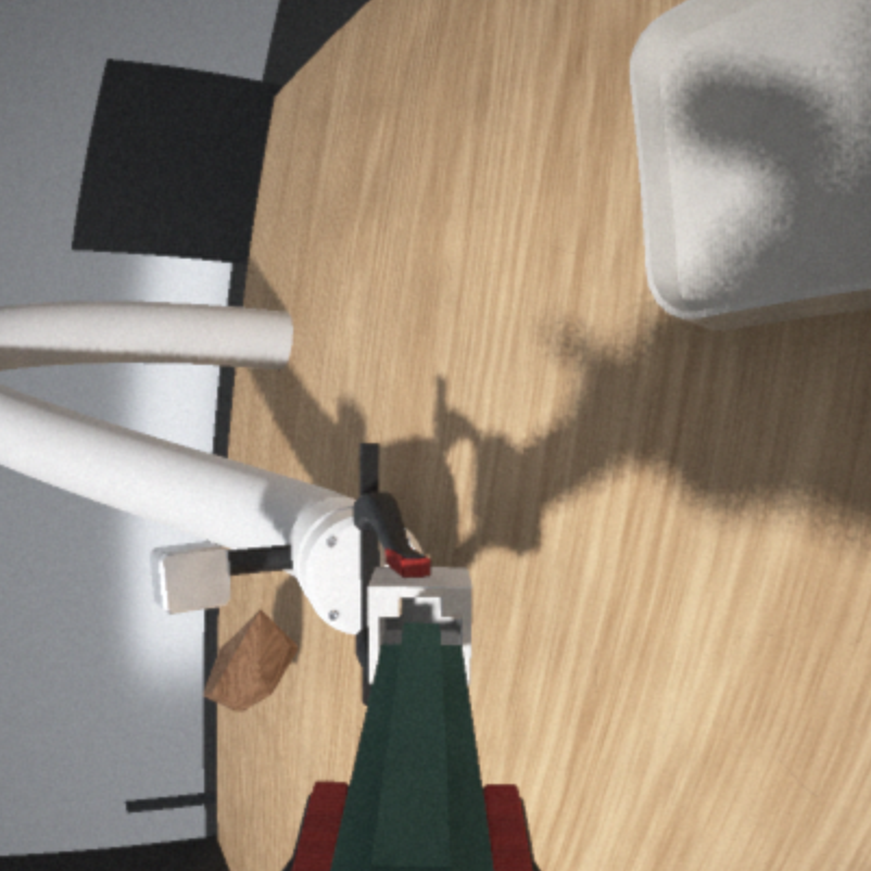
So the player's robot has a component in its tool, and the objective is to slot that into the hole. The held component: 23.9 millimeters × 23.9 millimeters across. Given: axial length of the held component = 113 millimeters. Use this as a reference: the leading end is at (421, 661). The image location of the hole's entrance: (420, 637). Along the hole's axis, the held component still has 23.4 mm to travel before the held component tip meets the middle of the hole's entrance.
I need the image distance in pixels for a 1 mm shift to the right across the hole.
3.0
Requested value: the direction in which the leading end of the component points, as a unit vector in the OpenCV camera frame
[0.03, -0.20, 0.98]
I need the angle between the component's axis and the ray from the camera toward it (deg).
20
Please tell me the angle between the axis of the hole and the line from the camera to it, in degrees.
18
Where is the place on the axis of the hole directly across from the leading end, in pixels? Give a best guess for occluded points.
(418, 661)
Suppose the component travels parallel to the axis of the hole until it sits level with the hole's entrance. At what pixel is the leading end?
(422, 637)
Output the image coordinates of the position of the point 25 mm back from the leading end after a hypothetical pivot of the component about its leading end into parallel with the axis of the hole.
(420, 694)
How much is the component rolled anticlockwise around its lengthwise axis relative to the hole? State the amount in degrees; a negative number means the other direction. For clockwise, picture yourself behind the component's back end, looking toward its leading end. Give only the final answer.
0
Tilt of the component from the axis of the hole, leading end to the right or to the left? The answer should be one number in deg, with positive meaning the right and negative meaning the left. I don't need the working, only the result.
0
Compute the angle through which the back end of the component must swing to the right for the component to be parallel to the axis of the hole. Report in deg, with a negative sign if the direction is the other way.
0
